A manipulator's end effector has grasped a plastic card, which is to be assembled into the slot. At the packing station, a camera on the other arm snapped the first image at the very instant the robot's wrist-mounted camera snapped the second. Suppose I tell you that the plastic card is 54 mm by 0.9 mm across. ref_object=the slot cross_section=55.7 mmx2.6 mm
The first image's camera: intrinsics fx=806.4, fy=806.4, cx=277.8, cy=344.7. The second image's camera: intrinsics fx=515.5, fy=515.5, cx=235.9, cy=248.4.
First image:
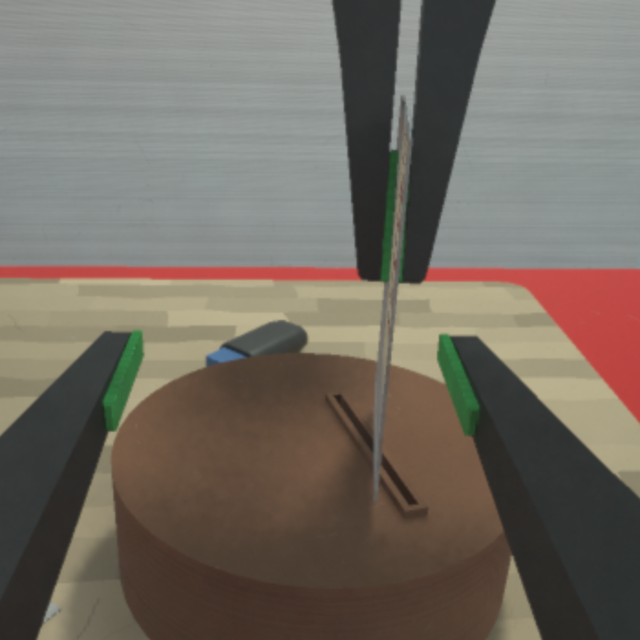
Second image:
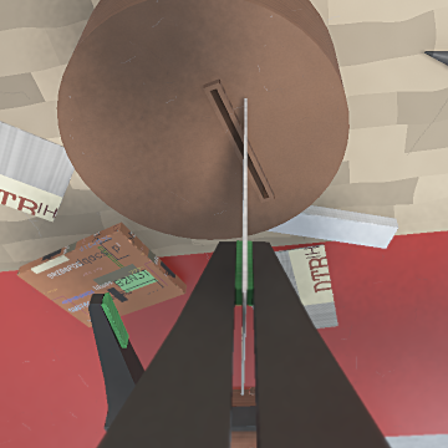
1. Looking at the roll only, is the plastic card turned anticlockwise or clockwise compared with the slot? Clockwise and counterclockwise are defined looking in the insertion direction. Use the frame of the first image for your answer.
clockwise

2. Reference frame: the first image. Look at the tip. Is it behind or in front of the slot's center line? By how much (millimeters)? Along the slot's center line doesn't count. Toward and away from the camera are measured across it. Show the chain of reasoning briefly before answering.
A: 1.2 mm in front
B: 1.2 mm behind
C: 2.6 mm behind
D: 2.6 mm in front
The first image: tip at (375,439), slot at (371,443)
The second image: tip at (244,159), slot at (242,149)
Let g be the gap along the axis, d the offset away from the first image's camera, and s the offset to the right in the first image
s ≈ 1.1 mm
In the first image it looks 1.2 mm out along the axis: 0.84 g + 0.54 d = 1.2
In the second image it looks 4.0 mm out along the axis: 0.6 g - 0.8 d + 0.04 s = 4.0
Solving: g = 3.1 mm, d = -2.6 mm
=> D
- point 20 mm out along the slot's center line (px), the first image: (377,380)
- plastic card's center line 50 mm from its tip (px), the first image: (391,265)
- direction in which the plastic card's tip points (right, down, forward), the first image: [-0.03, 0.90, 0.44]
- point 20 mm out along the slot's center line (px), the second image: (242,182)
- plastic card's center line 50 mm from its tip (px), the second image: (244,254)
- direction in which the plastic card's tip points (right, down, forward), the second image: [0.01, -0.74, 0.67]
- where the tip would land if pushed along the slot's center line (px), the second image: (244,154)
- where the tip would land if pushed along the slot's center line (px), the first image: (374,449)

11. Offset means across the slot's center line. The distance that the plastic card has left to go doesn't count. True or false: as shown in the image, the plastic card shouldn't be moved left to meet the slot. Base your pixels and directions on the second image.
False

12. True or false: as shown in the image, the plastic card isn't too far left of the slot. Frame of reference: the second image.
True

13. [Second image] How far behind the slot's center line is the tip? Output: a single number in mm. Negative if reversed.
2.6
